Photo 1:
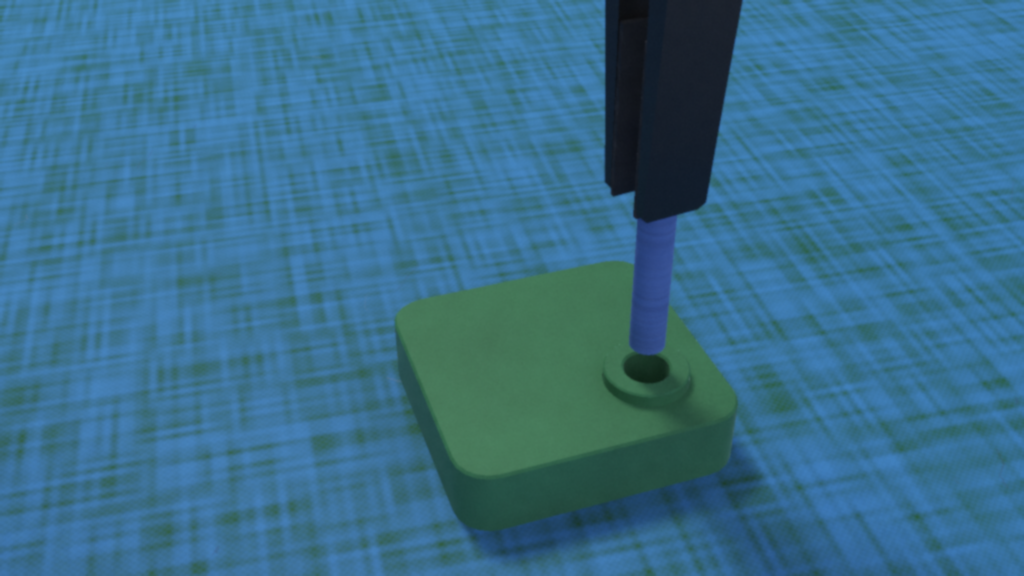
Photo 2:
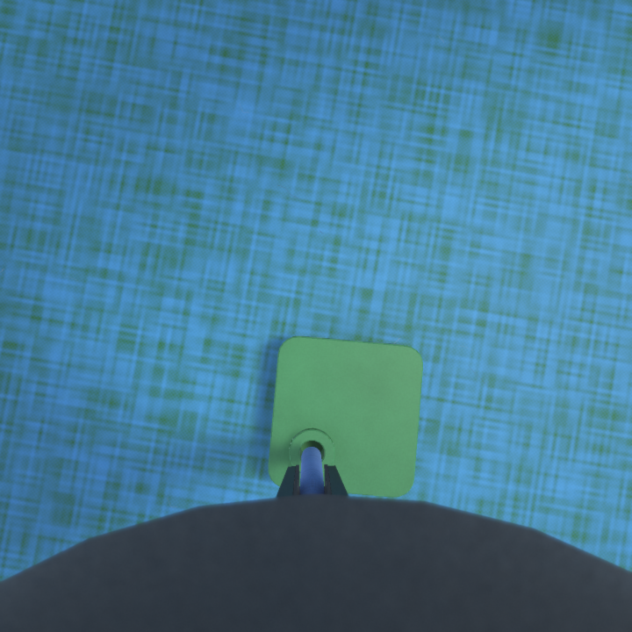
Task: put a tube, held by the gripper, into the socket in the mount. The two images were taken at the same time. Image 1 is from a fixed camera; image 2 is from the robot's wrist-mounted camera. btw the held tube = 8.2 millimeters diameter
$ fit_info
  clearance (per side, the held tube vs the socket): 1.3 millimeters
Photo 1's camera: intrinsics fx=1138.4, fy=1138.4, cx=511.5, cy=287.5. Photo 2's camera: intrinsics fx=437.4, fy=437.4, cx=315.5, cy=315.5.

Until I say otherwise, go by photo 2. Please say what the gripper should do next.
It's lined up and straight, so push it straight in.
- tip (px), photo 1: [646, 343]
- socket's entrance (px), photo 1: [646, 366]
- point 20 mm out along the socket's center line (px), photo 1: [652, 297]
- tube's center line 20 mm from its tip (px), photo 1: [652, 271]
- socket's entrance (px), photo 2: [311, 453]
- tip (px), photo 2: [311, 456]
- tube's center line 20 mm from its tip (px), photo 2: [311, 472]
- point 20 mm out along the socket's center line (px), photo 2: [312, 467]
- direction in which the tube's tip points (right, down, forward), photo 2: [-0.02, 0.03, 1.00]
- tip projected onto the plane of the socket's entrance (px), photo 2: [311, 451]
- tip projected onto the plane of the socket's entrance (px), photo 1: [644, 367]
